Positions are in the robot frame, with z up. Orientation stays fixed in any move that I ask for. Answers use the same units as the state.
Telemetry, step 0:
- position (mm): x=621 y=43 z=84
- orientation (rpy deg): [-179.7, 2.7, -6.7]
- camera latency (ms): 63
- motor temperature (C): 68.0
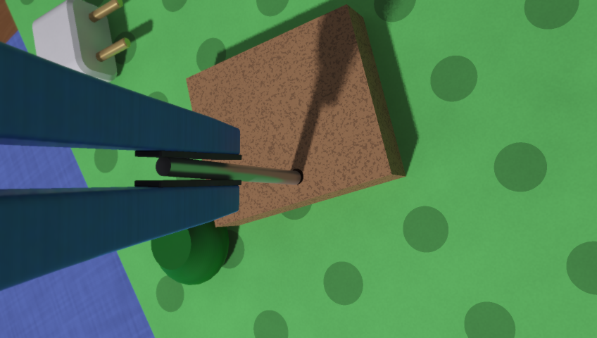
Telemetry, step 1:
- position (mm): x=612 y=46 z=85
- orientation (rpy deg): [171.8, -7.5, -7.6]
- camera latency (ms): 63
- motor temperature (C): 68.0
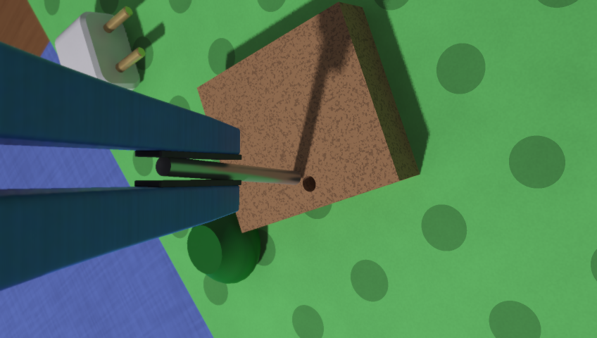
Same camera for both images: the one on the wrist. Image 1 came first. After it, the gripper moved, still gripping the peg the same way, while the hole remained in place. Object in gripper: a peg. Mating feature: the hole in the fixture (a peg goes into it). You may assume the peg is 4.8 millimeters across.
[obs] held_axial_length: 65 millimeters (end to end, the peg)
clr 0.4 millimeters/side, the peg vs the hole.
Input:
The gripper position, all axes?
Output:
x=612 y=46 z=85
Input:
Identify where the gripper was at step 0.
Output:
x=621 y=43 z=84
